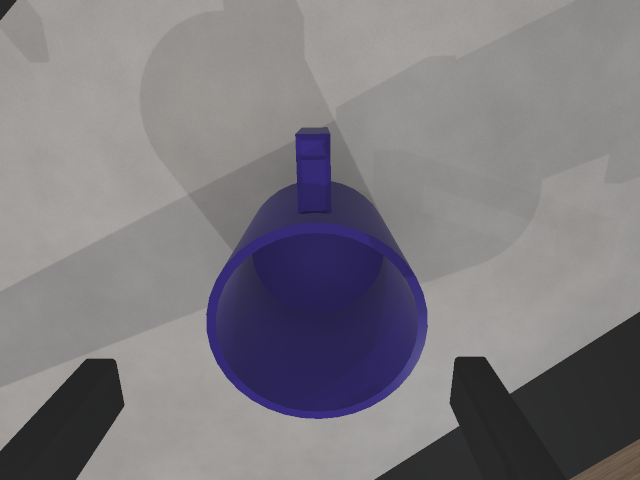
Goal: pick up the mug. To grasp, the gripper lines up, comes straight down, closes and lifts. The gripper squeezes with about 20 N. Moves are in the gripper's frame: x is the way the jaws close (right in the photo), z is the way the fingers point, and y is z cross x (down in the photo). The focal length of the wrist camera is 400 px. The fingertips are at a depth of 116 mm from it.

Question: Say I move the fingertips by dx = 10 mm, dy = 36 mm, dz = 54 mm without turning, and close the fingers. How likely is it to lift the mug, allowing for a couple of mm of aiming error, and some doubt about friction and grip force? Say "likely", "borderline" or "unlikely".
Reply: borderline
